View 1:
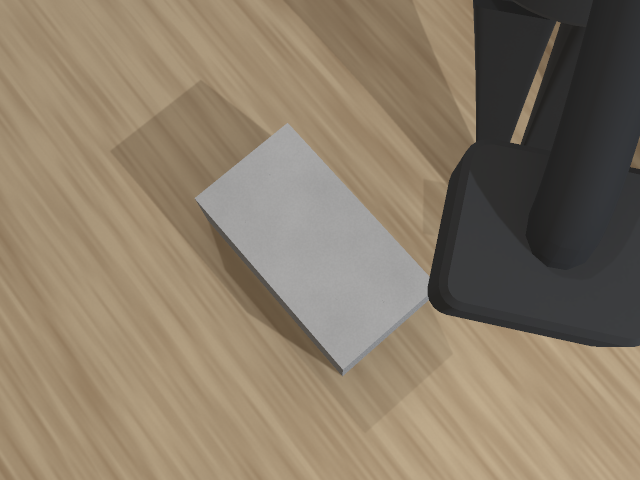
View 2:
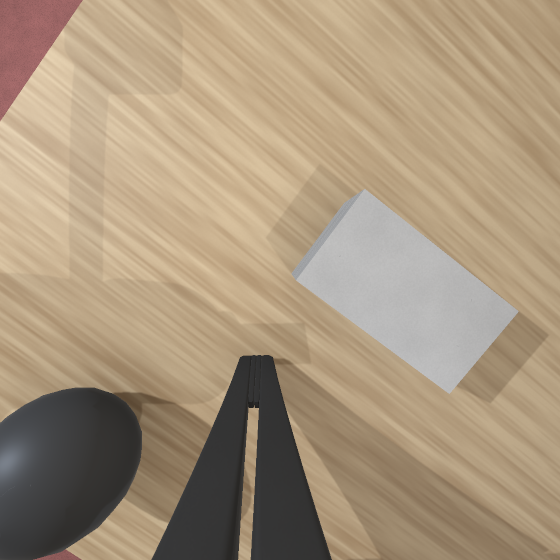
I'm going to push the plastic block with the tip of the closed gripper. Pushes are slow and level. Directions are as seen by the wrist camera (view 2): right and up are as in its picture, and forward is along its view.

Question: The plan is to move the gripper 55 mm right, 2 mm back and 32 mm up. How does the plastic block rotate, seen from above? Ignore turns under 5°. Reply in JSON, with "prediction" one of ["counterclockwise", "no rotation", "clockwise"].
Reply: {"prediction": "no rotation"}

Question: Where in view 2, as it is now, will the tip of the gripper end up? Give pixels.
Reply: (361, 298)

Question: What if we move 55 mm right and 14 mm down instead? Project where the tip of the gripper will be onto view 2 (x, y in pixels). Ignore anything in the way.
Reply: (360, 385)

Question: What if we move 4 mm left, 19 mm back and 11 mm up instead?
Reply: (243, 346)
